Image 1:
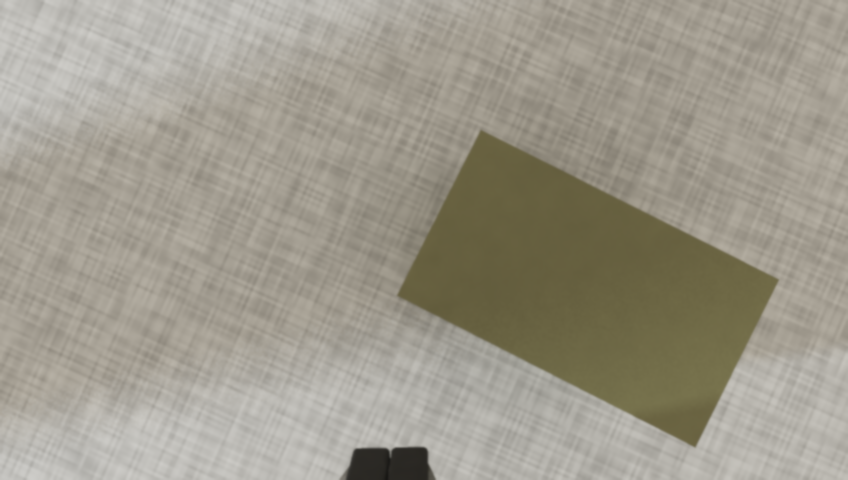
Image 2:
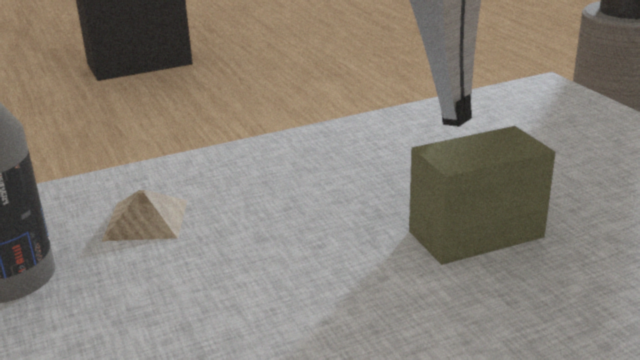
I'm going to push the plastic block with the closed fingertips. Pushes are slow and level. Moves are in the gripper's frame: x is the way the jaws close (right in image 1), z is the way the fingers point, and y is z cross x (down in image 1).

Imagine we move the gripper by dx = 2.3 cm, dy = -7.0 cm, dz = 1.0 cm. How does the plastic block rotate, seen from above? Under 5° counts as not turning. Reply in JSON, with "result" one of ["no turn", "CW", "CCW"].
{"result": "CW"}

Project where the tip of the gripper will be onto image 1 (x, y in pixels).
[485, 155]

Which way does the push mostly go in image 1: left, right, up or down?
up

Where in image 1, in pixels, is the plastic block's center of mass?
[556, 280]

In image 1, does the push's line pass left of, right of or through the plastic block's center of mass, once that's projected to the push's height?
Left of it
